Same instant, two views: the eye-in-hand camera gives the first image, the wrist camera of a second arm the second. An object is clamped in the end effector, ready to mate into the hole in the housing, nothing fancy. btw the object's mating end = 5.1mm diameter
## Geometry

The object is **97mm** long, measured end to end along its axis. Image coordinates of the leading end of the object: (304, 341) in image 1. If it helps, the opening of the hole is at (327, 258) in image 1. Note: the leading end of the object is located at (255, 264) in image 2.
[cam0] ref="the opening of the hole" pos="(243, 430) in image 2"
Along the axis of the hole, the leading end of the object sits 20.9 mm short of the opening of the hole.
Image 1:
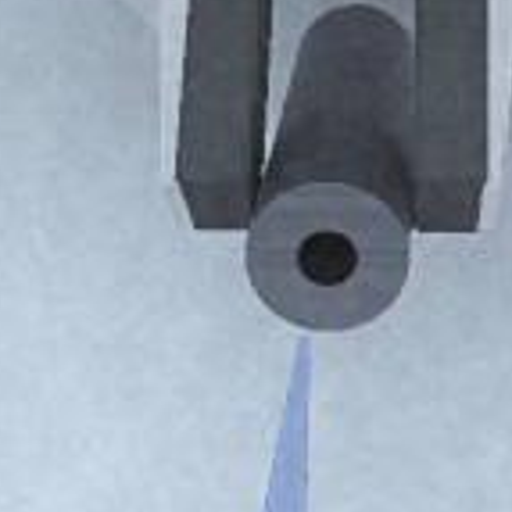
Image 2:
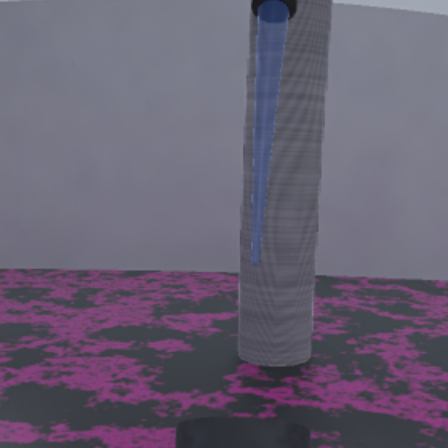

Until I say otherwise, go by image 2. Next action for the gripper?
Tilt the object's back end 3.5° toward the camera, pivoting on its tip. Shift the object 0.5 mm left and 1.5 mm away from the camera. Then slide it straight in.
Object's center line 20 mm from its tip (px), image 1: (288, 475)
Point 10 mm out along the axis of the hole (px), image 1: (321, 301)
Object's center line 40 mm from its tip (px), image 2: (270, 42)
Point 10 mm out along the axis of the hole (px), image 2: (246, 350)
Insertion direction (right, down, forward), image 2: [0.00, 0.95, -0.30]
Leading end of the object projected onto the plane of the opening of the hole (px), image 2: (248, 428)
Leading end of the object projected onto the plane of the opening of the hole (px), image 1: (319, 245)
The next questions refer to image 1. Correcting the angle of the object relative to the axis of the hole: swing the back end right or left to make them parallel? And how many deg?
Left, 0.9°
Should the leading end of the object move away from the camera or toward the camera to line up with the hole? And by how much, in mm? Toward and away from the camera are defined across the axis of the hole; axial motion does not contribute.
Away, 1.3 mm
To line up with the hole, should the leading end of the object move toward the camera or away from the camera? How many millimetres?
Away, 1.3 mm
